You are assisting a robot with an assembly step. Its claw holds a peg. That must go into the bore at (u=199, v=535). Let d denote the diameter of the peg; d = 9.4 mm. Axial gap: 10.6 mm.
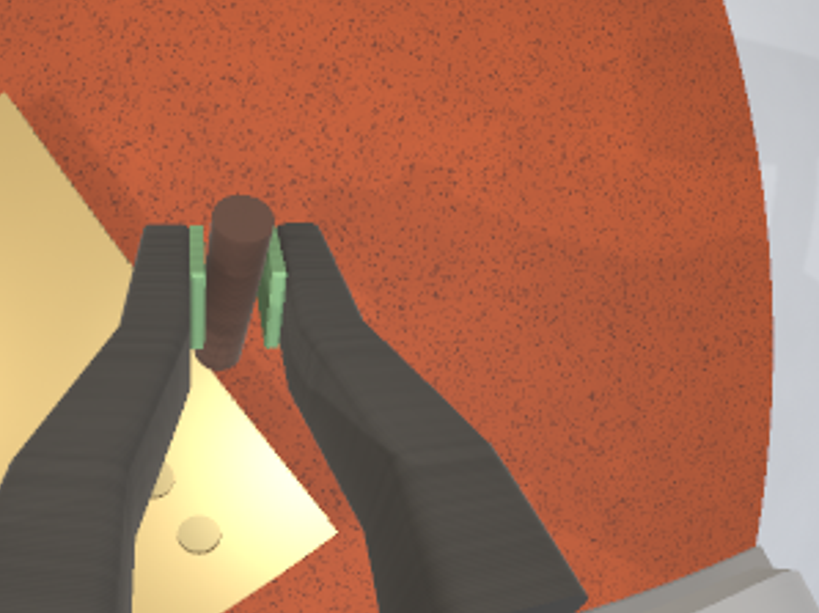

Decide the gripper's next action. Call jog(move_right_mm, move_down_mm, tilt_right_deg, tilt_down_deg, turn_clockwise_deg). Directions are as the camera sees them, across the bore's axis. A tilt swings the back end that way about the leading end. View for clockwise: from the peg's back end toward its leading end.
jog(-3.3, 43.3, -3, 34, 0)
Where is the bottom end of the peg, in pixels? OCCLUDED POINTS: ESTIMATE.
x=217, y=349
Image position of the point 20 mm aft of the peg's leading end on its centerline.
x=229, y=293
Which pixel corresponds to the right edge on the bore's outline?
x=221, y=534
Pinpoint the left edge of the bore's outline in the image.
x=177, y=535
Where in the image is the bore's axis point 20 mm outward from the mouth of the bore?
x=201, y=571
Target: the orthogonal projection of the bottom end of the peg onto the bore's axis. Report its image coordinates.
x=200, y=553
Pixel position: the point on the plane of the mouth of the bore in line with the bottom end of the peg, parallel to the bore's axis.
x=215, y=346
